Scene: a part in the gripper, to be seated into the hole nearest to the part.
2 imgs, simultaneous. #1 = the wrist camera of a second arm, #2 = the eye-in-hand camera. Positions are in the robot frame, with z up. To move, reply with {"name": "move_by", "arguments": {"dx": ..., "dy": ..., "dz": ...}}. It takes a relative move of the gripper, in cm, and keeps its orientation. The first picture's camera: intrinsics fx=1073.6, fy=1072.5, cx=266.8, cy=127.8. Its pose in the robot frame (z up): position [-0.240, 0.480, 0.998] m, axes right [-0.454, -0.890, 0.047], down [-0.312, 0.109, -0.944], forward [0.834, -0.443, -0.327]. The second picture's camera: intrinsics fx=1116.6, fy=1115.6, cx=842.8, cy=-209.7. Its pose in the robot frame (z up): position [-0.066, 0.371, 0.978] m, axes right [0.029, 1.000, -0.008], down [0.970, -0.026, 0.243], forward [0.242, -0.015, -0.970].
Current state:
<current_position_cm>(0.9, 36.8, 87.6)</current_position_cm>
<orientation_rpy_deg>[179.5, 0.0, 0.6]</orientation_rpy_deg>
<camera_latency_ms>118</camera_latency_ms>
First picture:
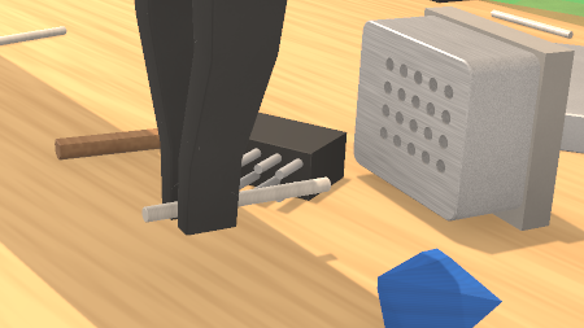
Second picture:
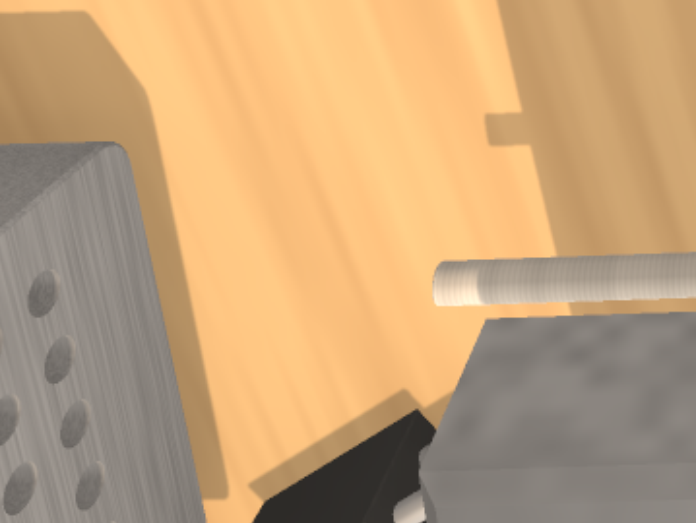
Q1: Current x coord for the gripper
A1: 0.9 cm
